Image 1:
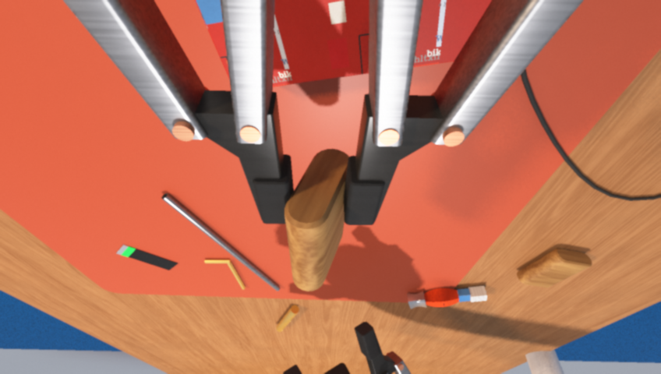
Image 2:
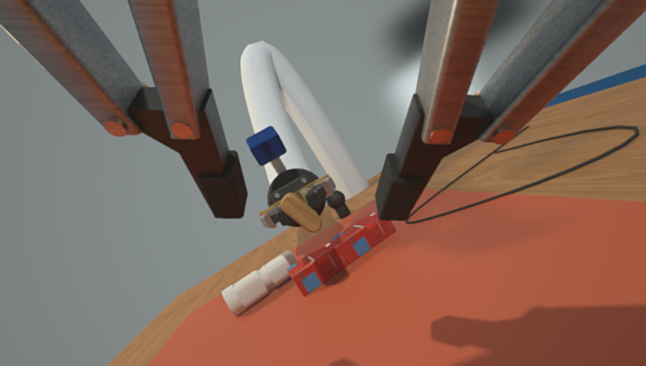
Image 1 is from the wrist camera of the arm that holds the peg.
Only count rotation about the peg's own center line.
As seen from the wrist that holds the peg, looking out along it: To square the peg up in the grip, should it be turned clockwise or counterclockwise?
counterclockwise
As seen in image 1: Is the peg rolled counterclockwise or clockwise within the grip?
clockwise
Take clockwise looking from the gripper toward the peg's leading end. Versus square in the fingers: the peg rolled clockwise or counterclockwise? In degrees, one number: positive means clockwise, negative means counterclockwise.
+21
